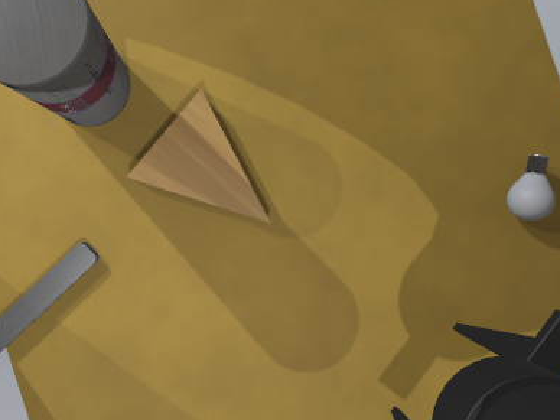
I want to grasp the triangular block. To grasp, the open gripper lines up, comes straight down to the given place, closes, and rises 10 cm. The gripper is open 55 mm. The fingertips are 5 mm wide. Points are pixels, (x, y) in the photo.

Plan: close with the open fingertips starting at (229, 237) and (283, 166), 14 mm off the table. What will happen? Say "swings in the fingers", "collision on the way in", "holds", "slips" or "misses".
holds
